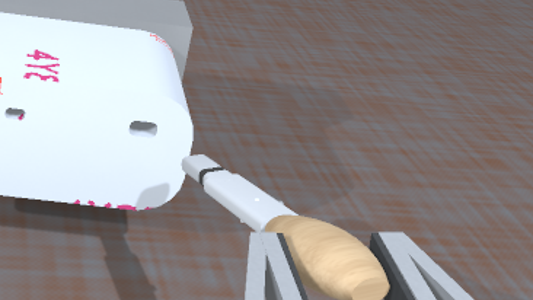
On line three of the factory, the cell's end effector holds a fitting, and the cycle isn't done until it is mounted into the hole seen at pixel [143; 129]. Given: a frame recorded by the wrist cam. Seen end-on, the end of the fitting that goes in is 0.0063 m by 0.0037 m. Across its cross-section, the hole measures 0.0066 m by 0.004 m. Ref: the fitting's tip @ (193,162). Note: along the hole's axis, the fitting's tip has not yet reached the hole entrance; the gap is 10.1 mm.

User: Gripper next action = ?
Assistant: Tilt the fitting's tail end 20 degrees left and 9 degrees away from the camera, pivoting on its leading end. Roll it 8 degrees clockwise, as seen from its tail end. Move the fitting 10 mm left and 5 mm towards the camera. Then guide it straight in.
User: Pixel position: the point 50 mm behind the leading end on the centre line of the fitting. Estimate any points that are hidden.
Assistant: (321,255)
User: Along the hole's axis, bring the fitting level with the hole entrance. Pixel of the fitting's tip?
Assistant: (188,140)
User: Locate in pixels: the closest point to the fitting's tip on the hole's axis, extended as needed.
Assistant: (146,151)
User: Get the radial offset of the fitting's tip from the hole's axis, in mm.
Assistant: 11 mm
